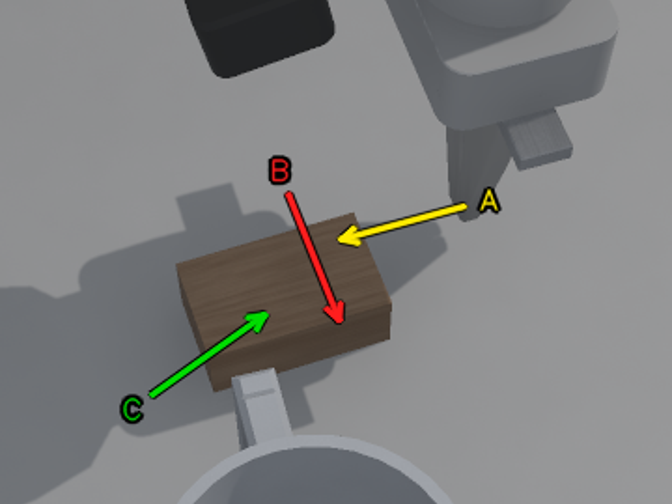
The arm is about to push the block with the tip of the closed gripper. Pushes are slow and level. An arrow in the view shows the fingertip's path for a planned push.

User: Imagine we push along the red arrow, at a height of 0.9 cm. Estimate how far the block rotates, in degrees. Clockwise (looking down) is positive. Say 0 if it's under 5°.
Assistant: 51
